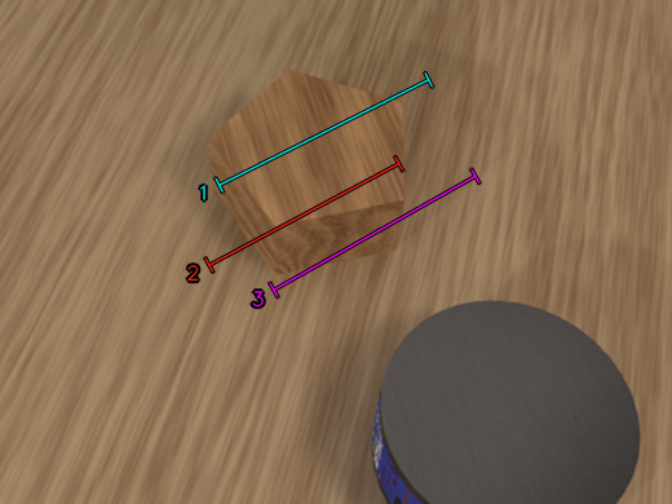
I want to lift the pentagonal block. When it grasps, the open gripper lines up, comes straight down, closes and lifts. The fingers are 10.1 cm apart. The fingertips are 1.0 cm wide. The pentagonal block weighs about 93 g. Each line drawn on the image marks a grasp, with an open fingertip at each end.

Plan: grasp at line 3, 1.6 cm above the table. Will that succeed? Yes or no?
No
